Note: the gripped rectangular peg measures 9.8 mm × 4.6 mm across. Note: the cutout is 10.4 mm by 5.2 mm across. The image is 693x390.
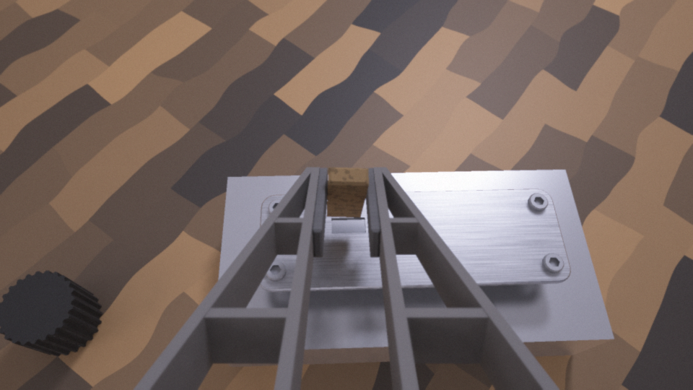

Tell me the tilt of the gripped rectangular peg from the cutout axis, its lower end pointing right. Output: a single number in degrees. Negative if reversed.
-2

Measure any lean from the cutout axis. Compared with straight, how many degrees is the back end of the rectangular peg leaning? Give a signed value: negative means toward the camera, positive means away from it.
-8°

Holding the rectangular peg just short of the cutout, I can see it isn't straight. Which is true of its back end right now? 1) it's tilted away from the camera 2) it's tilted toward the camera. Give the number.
2

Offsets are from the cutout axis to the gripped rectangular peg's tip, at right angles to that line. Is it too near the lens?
No

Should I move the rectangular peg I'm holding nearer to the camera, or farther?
I should move it nearer.

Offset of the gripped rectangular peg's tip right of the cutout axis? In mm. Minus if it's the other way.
-1.6

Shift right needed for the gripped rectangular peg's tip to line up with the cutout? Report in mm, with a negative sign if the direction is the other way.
1.6

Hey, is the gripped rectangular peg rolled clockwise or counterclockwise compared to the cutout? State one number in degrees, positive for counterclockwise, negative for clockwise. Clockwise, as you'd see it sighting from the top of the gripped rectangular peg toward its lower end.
-2
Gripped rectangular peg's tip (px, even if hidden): (343, 210)
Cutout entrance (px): (348, 225)
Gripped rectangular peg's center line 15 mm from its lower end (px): (346, 192)
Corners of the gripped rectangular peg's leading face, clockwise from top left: (329, 204), (358, 205), (358, 215), (329, 215)
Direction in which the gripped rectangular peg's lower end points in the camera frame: [-0.05, 0.34, 0.94]
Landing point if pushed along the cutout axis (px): (343, 222)
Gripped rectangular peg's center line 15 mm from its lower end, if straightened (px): (344, 185)
